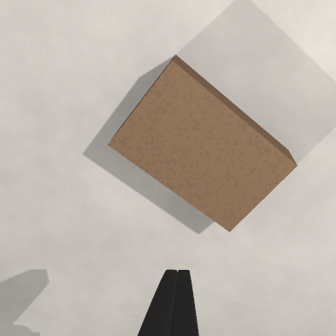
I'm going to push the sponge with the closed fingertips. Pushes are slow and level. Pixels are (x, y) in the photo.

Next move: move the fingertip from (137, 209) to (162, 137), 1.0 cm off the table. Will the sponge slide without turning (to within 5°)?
No.

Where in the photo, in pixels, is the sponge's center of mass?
(203, 147)
